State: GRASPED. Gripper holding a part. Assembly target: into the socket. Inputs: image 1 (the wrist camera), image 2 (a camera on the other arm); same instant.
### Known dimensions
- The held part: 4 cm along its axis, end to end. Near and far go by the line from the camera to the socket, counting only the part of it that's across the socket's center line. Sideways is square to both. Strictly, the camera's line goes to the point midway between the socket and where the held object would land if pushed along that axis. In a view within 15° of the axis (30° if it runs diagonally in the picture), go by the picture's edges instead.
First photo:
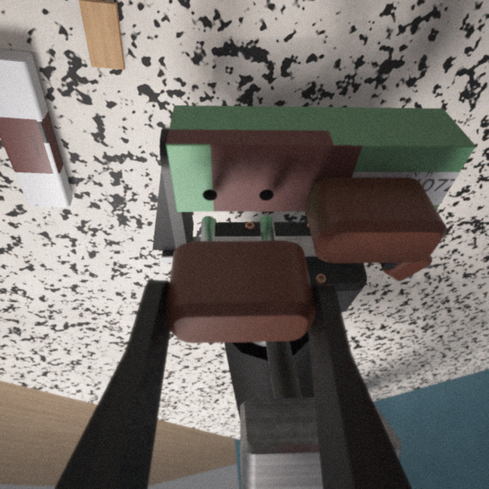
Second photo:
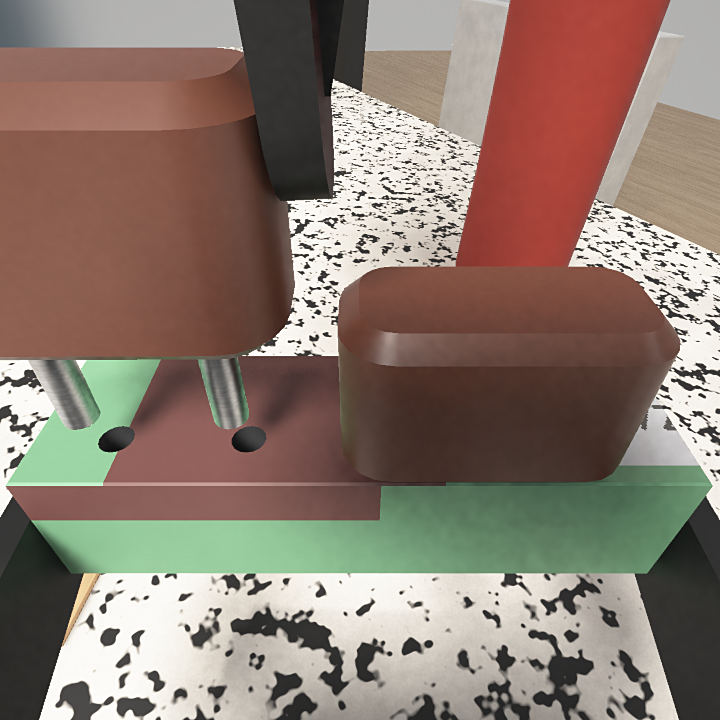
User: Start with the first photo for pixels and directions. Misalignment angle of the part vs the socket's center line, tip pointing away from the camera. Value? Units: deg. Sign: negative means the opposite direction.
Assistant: 0
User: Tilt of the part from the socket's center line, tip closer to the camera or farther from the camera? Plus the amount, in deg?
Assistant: 0°
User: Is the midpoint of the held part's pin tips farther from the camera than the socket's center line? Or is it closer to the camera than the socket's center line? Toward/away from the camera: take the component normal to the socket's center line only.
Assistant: farther
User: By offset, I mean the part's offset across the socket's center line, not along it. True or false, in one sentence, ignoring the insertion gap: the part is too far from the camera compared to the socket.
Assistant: True, it is too far from the camera.
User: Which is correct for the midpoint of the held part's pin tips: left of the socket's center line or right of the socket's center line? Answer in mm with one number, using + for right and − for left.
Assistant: -0.6
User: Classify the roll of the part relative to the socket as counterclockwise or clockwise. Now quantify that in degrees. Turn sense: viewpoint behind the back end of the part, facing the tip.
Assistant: 0°
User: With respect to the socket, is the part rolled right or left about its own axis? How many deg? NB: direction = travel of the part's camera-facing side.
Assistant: 0°
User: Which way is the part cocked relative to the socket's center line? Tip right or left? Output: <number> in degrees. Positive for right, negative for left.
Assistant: 0
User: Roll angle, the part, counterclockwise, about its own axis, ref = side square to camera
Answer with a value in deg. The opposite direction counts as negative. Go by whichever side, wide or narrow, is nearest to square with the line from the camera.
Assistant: -2
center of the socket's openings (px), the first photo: (238, 195)
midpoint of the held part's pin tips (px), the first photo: (237, 219)
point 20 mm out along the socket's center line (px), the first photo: (240, 239)
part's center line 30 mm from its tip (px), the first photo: (240, 297)
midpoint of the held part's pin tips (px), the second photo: (158, 419)
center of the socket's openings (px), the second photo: (182, 439)
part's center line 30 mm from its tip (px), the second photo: (70, 187)
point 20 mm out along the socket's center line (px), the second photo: (144, 326)
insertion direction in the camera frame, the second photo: [0.00, 0.76, 0.64]
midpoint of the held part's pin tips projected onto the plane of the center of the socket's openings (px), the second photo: (172, 459)
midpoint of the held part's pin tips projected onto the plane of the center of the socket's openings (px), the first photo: (237, 203)
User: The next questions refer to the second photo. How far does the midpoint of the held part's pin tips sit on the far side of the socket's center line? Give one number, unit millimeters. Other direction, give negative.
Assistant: -3.0
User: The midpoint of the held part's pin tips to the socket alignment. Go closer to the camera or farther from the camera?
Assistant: farther
